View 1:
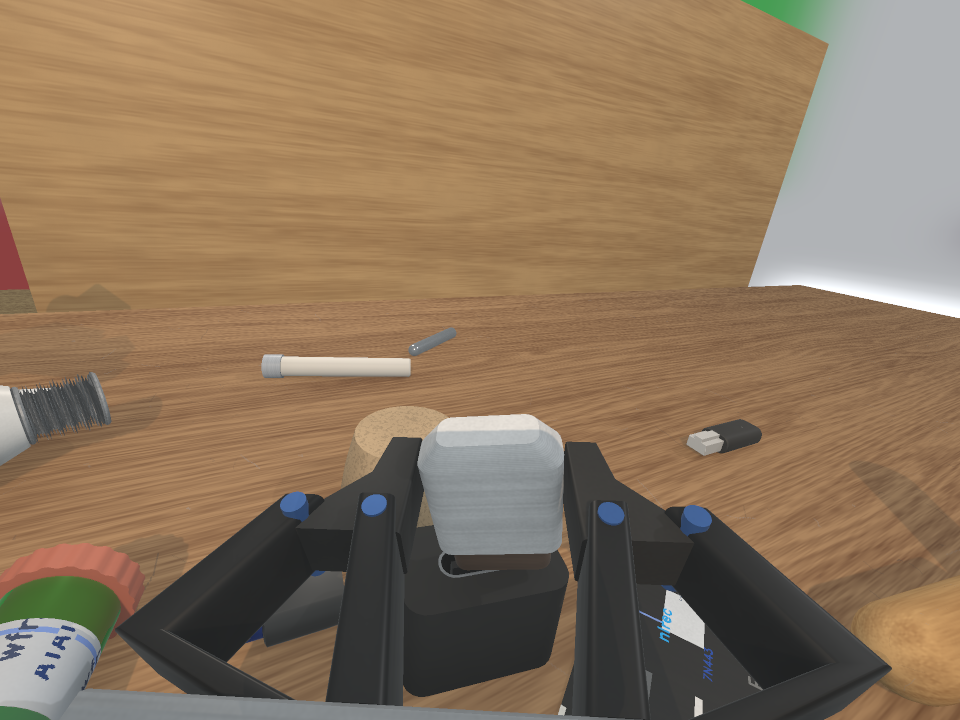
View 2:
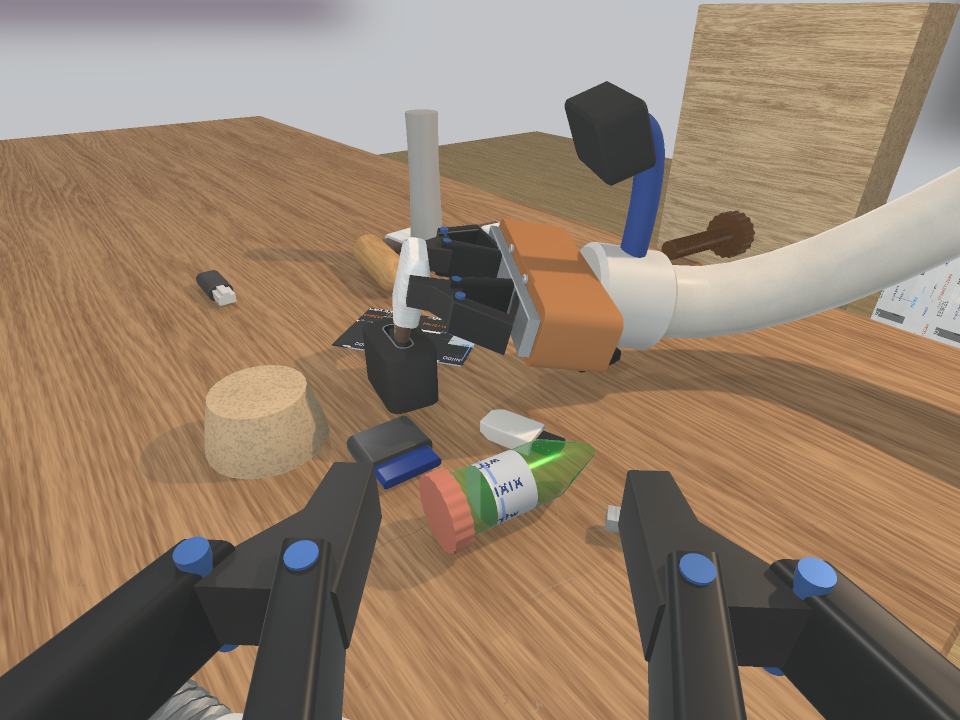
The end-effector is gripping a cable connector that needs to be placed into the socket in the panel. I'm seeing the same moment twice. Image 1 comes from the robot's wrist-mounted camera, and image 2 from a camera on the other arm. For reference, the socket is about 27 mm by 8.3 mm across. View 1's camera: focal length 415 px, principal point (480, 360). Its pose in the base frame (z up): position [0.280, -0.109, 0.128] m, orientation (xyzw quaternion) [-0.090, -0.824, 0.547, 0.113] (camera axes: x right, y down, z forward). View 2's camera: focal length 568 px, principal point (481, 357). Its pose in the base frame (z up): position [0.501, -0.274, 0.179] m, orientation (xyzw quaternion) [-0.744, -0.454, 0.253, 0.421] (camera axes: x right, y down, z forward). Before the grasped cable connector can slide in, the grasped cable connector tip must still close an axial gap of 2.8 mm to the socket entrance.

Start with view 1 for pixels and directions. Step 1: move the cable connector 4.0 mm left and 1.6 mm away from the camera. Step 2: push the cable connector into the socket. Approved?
No. Tilt the cable connector's rear end 9 degrees right and 14 degrees away from the camera, pivoting on its tip. Roll it 18 degrees counterclockwise, as seen from its rear end. Then make that move, and slide it straight in.
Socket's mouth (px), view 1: (488, 556)
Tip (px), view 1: (502, 556)
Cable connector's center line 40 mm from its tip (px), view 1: (490, 458)
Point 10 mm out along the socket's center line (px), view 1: (491, 529)
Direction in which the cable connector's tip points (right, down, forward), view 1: [0.10, 0.82, 0.57]
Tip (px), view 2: (400, 327)
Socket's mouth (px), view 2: (397, 335)
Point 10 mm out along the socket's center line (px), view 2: (396, 319)
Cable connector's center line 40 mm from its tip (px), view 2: (414, 264)
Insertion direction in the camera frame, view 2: [-0.01, 0.86, 0.52]
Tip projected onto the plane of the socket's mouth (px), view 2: (401, 332)
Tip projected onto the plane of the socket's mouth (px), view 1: (501, 564)
